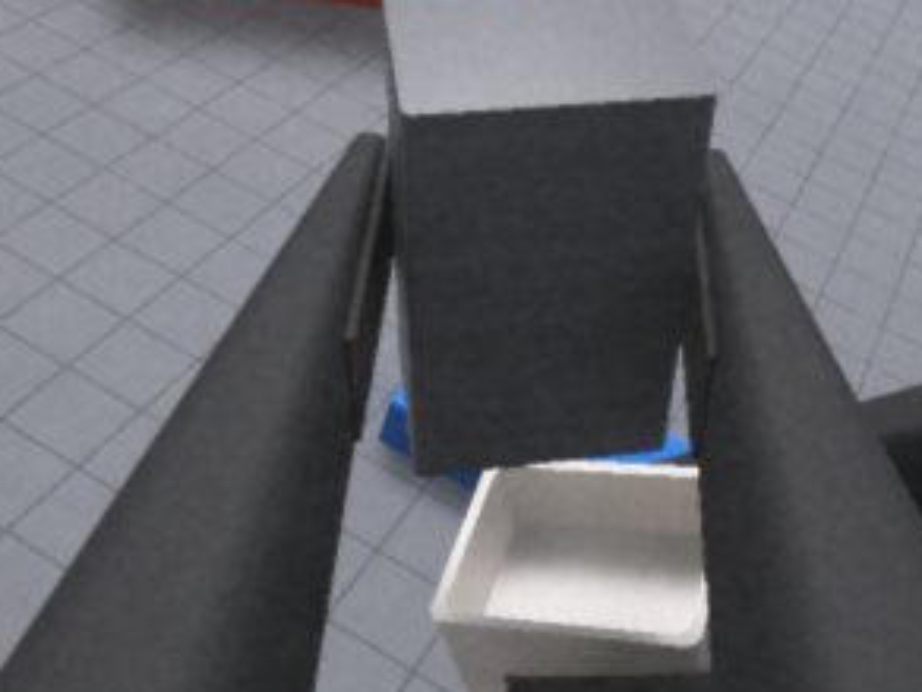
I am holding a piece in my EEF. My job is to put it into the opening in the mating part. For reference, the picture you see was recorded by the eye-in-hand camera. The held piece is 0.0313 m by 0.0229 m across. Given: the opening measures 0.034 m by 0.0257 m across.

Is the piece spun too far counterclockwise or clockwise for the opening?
Counterclockwise

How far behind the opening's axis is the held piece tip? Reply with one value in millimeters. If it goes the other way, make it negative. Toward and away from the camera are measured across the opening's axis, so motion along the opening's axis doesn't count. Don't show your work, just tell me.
5.1

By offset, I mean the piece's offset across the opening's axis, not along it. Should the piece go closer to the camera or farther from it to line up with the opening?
Closer

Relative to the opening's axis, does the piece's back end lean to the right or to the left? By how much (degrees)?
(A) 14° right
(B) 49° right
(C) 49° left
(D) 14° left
A

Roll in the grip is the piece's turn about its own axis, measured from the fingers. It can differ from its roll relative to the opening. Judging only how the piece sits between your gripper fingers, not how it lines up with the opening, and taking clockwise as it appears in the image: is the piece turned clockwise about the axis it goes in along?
No

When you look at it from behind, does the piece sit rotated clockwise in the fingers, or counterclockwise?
counterclockwise

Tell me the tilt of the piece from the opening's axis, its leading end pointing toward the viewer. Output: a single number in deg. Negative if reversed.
-7

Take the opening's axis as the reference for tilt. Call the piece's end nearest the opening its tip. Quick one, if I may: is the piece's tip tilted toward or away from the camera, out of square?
Away

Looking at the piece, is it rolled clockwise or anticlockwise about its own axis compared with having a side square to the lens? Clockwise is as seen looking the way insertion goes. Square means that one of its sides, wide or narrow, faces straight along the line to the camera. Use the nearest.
anticlockwise
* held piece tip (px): (527, 395)
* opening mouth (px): (584, 542)
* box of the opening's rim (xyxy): [440, 465, 723, 636]
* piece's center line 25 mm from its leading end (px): (534, 247)
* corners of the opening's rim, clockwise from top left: (496, 465), (723, 477), (690, 636), (440, 610)
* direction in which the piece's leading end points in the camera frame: [-0.03, 0.78, 0.63]
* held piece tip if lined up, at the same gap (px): (545, 419)
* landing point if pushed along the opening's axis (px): (567, 518)
